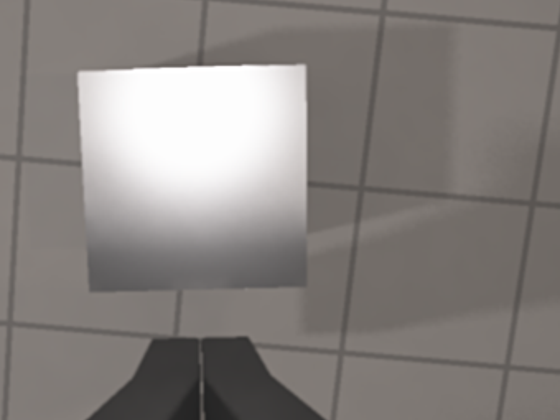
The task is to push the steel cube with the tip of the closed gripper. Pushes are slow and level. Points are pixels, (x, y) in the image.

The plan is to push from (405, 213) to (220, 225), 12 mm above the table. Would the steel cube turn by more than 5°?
Yes.

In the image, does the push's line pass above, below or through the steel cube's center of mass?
Below it

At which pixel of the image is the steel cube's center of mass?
(194, 169)

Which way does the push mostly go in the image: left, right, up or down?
left
